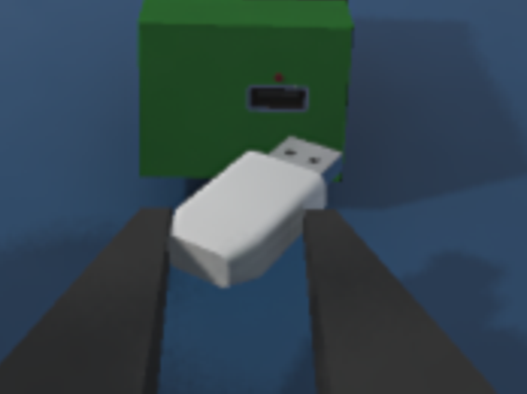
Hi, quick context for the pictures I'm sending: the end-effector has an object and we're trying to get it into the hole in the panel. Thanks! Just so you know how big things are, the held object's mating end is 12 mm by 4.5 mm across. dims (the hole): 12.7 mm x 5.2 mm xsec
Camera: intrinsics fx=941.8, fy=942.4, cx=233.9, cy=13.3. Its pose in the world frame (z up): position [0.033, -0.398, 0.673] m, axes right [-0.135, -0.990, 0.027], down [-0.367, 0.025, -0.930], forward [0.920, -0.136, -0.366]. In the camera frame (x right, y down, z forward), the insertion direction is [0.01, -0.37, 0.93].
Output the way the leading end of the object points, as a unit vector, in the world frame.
[0.75, -0.66, 0.03]
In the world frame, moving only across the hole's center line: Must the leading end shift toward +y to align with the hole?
Yes
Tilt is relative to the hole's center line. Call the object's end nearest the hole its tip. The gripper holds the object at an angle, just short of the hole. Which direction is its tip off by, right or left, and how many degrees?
Right, 32.9 degrees
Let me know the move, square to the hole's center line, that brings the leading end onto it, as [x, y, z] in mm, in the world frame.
[0.9, 6.3, -3.3]
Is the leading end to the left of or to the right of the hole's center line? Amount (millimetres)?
Right, 6.7 mm
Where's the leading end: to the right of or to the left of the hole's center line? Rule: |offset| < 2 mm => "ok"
Right
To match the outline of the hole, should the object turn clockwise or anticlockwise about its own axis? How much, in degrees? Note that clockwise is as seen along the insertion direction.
Clockwise, 1.4°
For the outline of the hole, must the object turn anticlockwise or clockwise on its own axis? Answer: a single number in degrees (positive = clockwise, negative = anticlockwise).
1.4
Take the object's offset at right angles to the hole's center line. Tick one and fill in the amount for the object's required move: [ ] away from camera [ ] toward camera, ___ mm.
Away from camera, 2.3 mm
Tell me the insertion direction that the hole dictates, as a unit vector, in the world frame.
[0.99, -0.14, 0.00]
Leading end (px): (315, 153)
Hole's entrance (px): (277, 98)
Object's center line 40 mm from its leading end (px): (199, 258)
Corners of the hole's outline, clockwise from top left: (250, 87), (305, 89), (304, 109), (249, 107)
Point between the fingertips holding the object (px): (237, 219)
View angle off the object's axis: 40.7°
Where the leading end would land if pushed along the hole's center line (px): (305, 86)
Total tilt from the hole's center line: 33.0°
